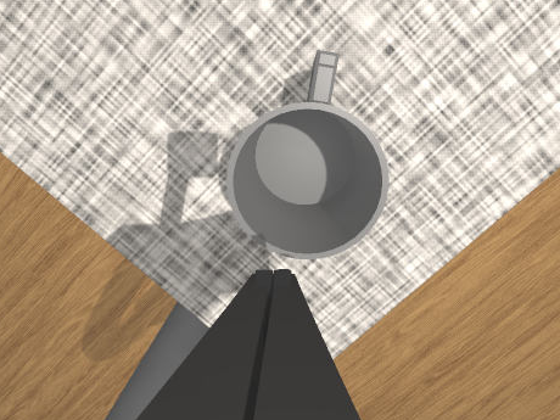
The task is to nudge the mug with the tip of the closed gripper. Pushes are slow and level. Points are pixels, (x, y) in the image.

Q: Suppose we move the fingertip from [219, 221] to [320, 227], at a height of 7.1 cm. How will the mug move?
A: It slides, and turns counterclockwise by about 40° (seen from above).
